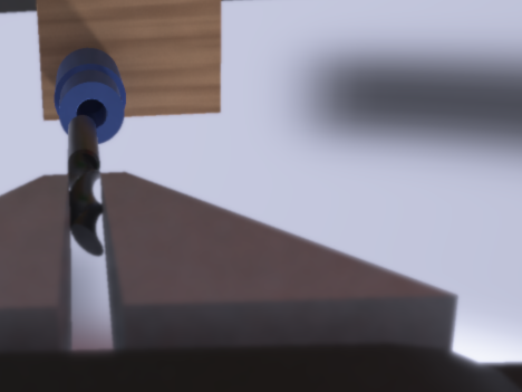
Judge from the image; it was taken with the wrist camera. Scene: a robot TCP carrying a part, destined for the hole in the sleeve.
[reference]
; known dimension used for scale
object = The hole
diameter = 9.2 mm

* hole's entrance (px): [91, 113]
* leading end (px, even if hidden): [82, 127]
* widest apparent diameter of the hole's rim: 30 px
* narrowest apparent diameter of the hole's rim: 29 px
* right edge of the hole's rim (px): [106, 114]
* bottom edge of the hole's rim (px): [91, 128]
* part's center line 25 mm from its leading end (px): [83, 155]
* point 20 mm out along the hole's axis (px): [93, 132]
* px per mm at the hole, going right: 3.3
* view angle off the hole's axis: 15°

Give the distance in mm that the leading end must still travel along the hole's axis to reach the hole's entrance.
Unclear when looking along the axis: roughly 2 to 23 mm. A side view would help.
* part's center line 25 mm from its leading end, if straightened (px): [83, 155]
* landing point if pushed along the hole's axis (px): [81, 112]
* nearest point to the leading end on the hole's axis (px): [93, 129]
